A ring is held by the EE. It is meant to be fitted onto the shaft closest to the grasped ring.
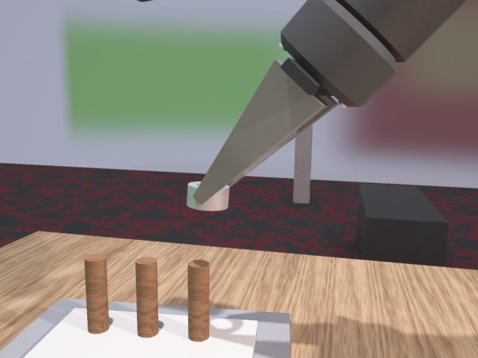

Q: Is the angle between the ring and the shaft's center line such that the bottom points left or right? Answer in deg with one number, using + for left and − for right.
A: 4
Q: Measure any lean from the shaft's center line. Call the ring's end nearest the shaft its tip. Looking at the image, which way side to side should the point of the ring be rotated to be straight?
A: Right
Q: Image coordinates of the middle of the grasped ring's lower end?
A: (207, 206)
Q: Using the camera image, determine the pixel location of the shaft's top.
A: (198, 263)
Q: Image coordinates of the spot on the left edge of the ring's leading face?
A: (186, 204)
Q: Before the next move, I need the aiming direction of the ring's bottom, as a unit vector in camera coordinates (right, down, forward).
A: [-0.08, 0.98, 0.16]
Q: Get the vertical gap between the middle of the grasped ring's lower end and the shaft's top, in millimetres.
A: 38 mm
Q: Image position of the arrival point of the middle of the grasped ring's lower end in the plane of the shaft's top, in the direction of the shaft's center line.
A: (207, 264)
